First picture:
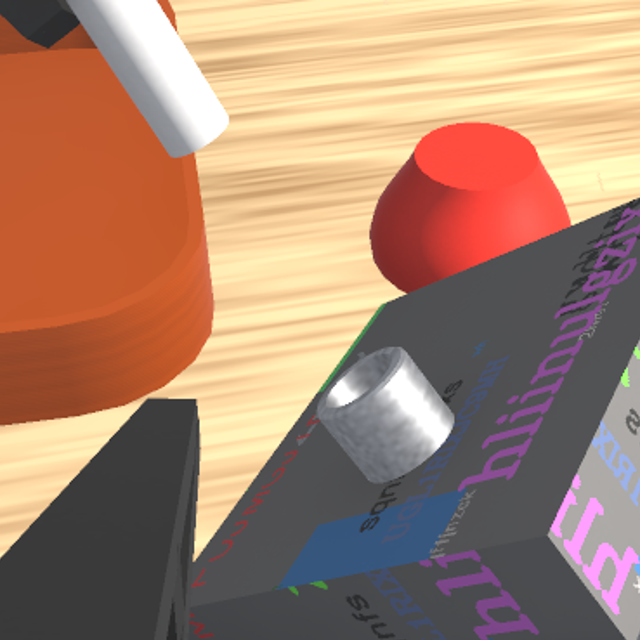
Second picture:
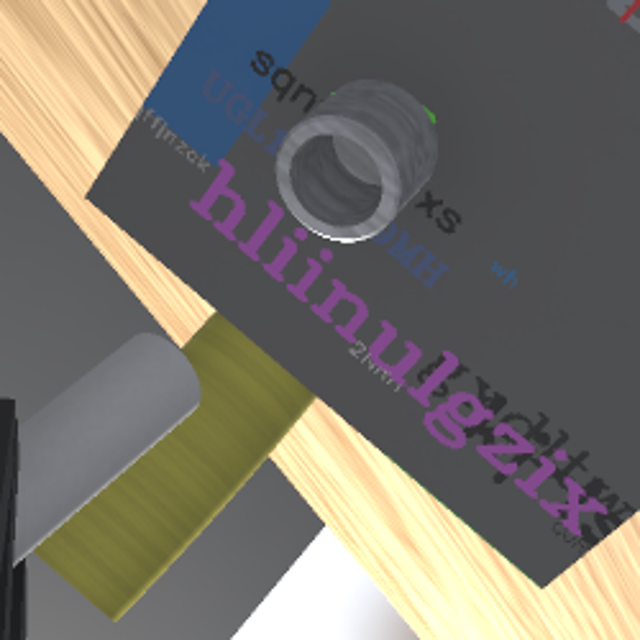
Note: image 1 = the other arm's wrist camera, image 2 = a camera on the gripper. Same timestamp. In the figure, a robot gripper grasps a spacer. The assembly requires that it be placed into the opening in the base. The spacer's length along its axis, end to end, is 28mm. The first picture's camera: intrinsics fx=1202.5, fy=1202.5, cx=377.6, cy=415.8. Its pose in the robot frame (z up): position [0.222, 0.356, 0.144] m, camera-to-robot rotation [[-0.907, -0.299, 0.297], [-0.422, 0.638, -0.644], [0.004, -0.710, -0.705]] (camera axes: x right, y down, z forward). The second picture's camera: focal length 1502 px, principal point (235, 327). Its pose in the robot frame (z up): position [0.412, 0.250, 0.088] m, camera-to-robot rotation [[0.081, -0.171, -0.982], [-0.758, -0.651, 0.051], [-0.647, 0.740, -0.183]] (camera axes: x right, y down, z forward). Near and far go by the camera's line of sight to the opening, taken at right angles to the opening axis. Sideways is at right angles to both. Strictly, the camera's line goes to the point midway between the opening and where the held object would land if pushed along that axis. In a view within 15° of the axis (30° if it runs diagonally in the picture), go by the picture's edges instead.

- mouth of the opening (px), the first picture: (358, 380)
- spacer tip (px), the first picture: (198, 135)
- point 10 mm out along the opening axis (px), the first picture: (309, 317)
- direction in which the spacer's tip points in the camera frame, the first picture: [0.45, 0.70, 0.56]
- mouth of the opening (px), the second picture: (335, 181)
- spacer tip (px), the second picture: (164, 373)
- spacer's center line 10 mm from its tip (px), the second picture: (81, 441)
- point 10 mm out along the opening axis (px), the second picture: (293, 221)
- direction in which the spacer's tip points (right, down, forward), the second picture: [0.61, -0.51, 0.60]
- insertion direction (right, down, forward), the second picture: [0.44, -0.46, 0.77]
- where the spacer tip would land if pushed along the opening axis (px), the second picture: (329, 207)
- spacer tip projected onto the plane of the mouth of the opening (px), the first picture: (378, 368)
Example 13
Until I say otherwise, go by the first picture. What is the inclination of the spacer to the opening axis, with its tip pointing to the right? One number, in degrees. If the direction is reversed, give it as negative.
-4.7
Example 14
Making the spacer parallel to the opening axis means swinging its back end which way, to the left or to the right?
left
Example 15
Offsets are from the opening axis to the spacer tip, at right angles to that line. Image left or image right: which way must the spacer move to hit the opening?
Image left
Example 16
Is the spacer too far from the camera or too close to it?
Too close to the camera, by 1.2 mm.
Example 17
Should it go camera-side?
No.
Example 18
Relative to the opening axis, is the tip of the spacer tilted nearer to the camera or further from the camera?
further
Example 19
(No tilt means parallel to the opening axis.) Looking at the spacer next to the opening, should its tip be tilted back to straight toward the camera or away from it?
Its tip should be tilted back toward the camera.
